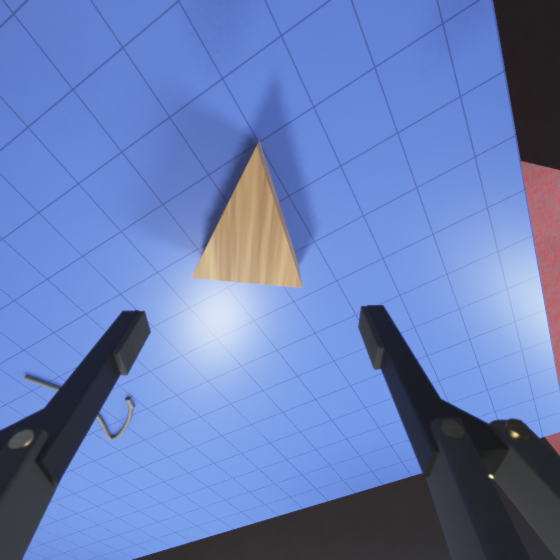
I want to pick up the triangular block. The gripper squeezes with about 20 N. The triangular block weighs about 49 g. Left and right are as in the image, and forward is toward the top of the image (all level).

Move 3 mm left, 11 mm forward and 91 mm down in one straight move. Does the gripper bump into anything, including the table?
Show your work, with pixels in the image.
Path of the gripper's tip: (253, 318) to (256, 216)
Height above the table: 97 mm to 6 mm
Nothing is in the way.
Answer: No.
